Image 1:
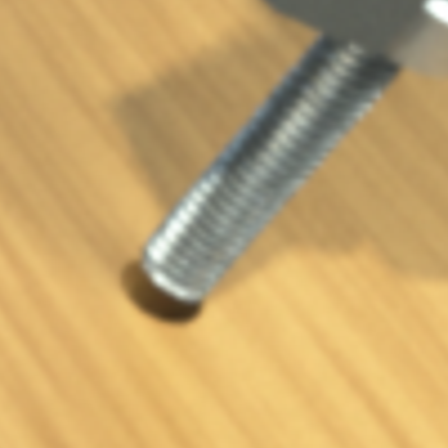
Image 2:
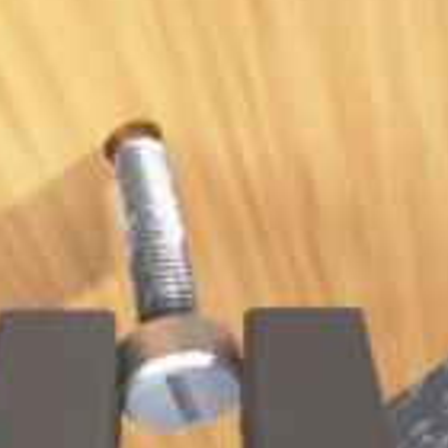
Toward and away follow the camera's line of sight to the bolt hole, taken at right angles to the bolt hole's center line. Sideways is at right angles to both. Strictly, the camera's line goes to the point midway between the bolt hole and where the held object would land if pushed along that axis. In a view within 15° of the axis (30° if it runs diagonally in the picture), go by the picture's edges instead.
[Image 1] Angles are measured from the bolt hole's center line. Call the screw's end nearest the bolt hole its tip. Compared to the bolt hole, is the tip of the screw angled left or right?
Left.
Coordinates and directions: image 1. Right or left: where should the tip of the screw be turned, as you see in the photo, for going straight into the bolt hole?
right
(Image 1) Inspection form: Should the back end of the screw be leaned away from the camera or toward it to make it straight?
The back end should be leaned 7° toward the camera.
